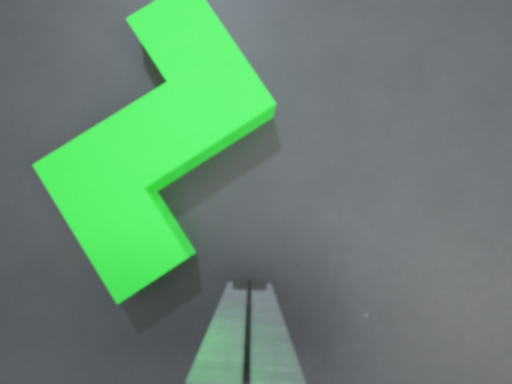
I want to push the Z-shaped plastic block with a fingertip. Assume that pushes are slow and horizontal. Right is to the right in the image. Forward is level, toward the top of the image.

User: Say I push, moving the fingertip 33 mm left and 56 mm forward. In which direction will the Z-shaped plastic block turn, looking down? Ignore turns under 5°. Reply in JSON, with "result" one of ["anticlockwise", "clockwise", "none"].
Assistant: {"result": "none"}

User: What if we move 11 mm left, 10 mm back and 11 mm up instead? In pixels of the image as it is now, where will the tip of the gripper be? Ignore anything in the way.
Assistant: (211, 338)
